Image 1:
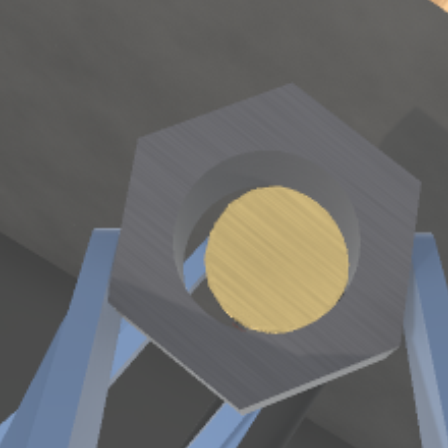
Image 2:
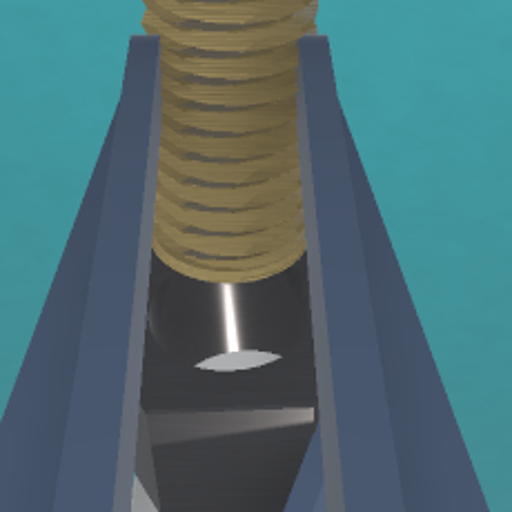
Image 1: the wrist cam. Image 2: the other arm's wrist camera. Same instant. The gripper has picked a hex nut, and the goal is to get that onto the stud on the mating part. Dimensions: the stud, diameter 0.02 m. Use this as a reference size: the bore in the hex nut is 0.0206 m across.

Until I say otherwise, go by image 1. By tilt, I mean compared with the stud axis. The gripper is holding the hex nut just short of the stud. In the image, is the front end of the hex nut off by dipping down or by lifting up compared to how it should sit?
down

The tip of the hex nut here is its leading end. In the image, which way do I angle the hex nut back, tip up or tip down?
Tip up

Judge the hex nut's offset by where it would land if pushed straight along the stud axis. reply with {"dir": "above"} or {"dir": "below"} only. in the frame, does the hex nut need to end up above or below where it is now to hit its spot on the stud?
{"dir": "above"}

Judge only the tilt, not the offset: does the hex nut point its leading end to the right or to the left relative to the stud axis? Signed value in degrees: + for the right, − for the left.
+1

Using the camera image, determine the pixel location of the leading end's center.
[266, 265]

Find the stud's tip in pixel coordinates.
[279, 258]

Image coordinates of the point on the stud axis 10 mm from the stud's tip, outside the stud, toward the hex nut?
[281, 252]

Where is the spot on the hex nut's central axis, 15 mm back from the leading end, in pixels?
[266, 243]

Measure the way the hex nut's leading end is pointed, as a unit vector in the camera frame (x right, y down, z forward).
[-0.05, 0.23, 0.97]

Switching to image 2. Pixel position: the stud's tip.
[229, 236]

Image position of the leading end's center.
[232, 307]

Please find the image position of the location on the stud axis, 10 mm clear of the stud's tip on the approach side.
[228, 304]

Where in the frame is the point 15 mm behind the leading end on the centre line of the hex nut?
[241, 397]

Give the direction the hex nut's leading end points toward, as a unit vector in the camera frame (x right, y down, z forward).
[-0.07, -0.88, -0.46]

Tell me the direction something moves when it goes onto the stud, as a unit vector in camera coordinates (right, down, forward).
[0.01, -0.92, -0.40]

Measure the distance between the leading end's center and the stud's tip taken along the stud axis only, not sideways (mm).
8.6 mm

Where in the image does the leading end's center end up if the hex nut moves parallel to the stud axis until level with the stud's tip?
[233, 248]

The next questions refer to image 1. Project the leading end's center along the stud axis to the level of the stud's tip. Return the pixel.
[264, 269]

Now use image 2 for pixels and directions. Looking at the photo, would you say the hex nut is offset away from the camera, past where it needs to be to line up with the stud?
No
